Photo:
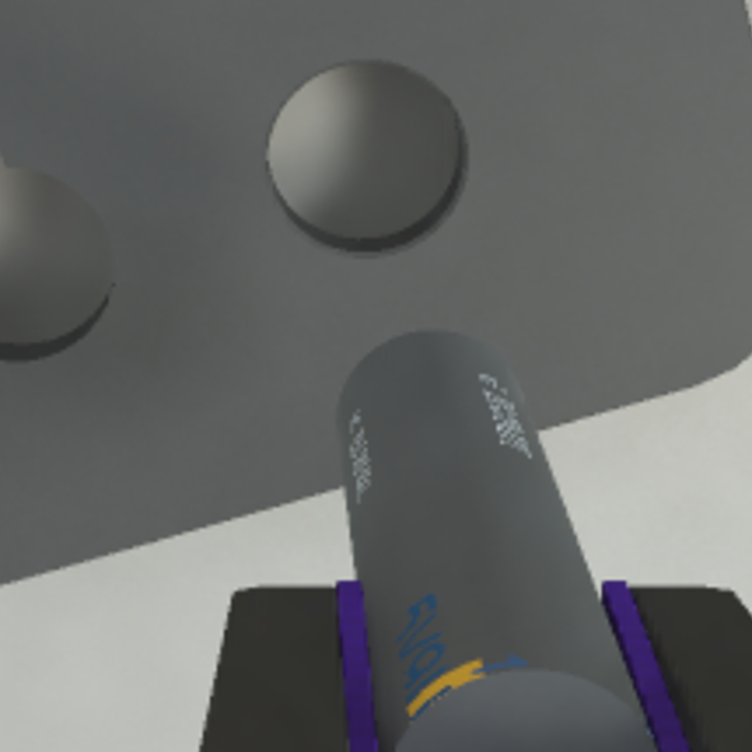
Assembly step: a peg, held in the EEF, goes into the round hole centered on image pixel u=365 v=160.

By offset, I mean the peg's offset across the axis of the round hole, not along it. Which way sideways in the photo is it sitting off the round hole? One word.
right
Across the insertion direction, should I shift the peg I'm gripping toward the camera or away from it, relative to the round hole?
I should shift it toward the camera.
